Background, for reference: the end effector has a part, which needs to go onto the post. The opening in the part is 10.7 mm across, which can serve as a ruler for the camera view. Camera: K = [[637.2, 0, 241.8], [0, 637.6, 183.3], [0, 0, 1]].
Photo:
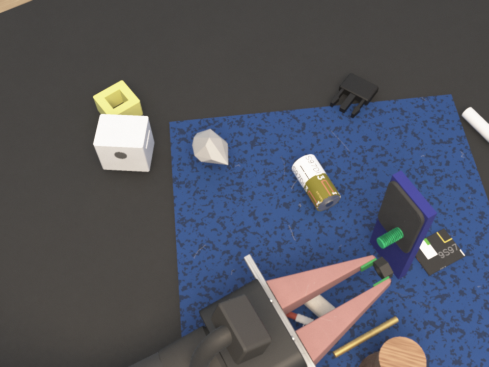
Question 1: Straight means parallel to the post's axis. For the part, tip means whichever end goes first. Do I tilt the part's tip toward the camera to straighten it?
No.

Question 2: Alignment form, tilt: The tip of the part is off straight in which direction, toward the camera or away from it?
The tip is off straight by 8° toward the camera.

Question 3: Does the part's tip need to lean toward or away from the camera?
It needs to lean away from the camera.

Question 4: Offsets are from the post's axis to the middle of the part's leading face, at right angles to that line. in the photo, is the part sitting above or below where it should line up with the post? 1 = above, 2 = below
2

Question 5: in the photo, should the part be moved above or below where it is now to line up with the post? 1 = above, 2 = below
1

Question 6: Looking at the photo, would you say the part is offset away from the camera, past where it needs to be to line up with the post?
Yes

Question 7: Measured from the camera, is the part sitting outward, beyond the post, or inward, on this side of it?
Outward

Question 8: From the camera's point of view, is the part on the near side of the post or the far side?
The far side.
